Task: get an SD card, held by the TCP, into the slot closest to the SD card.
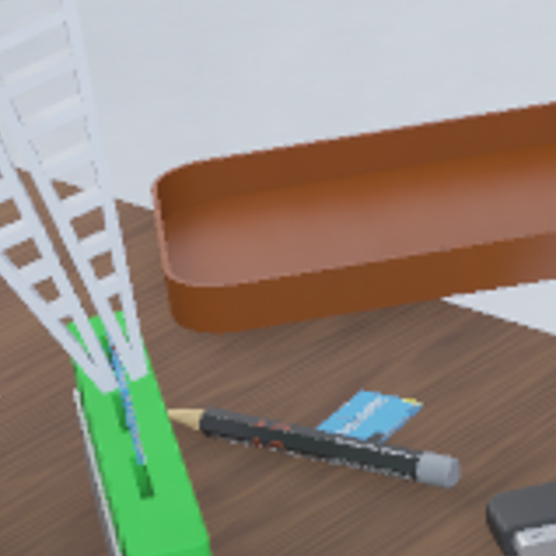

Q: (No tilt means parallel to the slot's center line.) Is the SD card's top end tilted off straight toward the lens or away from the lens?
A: Toward the lens, 21 degrees.
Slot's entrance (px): (142, 476)
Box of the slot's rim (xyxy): [128, 453, 155, 500]
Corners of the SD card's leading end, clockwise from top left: (122, 401), (129, 400), (146, 462), (138, 464)
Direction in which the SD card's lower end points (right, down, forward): [0.14, 0.67, 0.73]
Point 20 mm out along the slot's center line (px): (131, 415)
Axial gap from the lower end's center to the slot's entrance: 0.0146 m
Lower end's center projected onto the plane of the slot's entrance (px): (142, 476)
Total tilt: 22°
